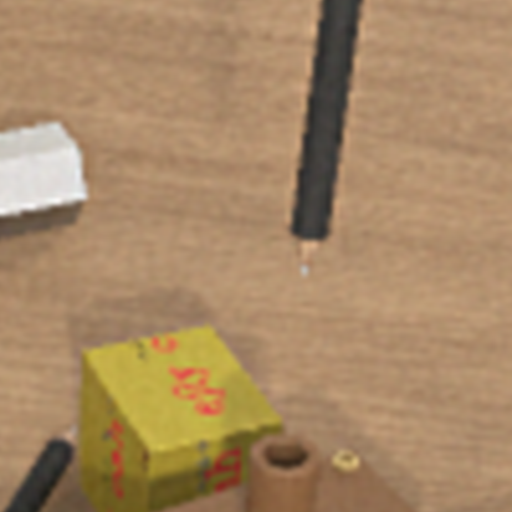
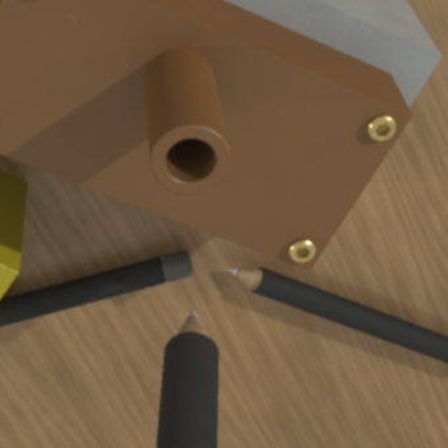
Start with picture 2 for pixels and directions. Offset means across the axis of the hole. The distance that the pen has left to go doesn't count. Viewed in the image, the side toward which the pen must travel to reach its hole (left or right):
Right
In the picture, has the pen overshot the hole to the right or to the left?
It has overshot to the left.
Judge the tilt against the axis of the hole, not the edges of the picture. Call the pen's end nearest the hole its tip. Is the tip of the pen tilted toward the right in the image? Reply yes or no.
yes
